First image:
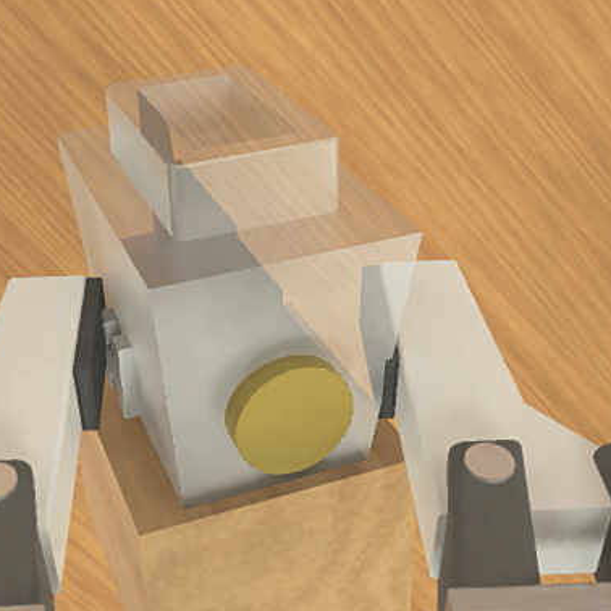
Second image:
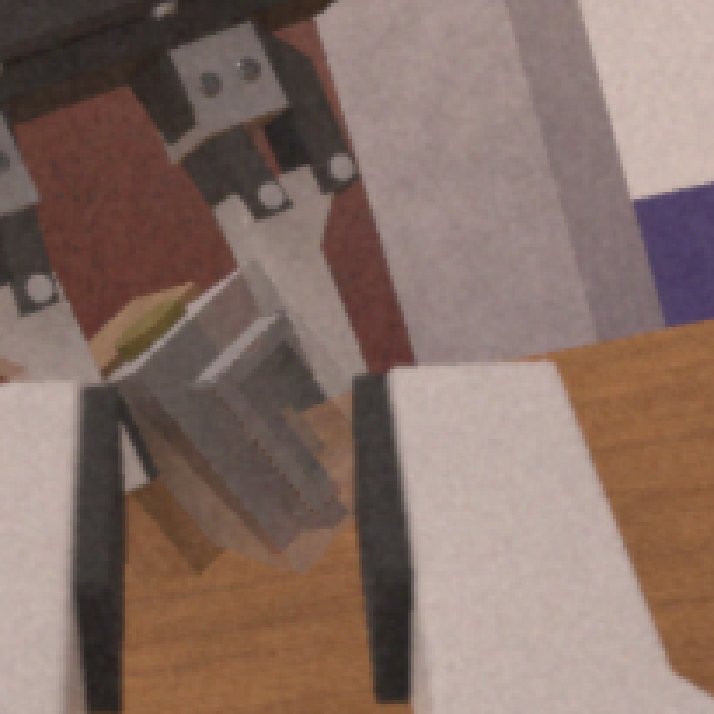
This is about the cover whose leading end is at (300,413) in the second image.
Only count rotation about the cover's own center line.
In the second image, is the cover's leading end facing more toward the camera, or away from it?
toward
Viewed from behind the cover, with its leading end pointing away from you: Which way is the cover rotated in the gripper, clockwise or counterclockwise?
clockwise
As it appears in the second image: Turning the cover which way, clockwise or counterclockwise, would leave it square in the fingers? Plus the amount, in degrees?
clockwise, 19°
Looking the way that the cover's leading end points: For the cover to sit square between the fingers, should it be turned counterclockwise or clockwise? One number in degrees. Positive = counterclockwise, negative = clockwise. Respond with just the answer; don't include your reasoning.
19
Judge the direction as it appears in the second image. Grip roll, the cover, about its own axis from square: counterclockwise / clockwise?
counterclockwise
